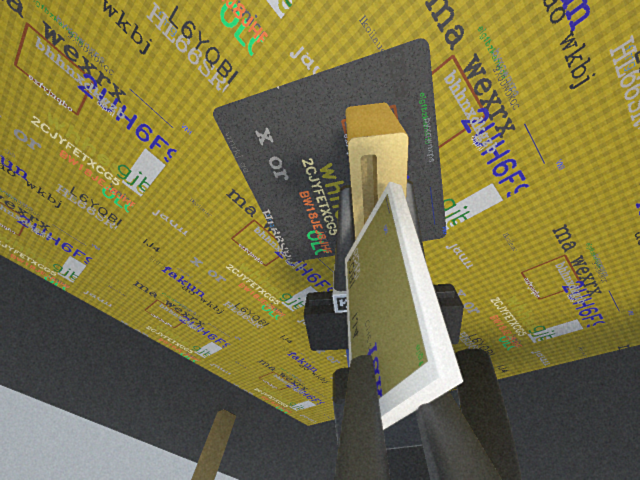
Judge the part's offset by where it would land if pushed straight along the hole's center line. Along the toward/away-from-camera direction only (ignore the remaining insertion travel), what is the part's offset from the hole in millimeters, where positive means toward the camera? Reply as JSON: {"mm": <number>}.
{"mm": 1}
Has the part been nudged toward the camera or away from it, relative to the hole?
Toward it
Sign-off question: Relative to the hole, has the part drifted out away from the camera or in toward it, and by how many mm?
In toward the camera, 1 mm
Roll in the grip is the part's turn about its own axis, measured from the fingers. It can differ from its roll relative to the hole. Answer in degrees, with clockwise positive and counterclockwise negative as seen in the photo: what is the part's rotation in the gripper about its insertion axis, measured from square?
+26°
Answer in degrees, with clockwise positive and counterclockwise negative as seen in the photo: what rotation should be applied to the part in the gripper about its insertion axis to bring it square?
-26°
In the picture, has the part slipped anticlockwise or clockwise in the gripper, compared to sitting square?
clockwise
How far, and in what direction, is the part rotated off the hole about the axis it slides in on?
26 degrees clockwise
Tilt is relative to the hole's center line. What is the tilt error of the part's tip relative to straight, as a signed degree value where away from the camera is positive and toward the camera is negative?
-7°
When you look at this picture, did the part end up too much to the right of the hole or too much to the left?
left
